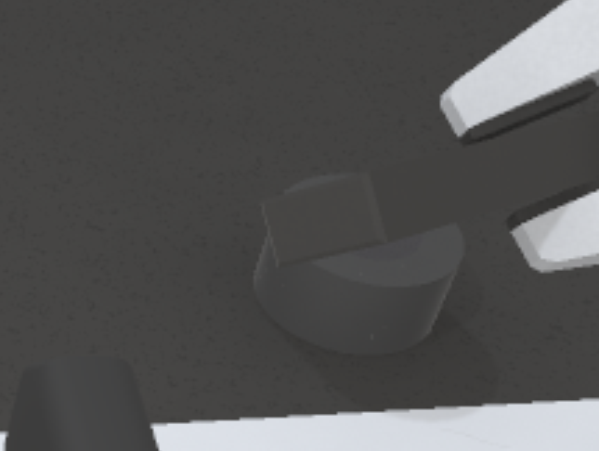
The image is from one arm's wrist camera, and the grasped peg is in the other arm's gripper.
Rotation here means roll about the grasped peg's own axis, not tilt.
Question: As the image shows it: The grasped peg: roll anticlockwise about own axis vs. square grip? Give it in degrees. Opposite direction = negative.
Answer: -15
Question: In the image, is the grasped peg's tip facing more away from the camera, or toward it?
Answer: toward
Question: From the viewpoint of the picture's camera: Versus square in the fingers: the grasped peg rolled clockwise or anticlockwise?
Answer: clockwise
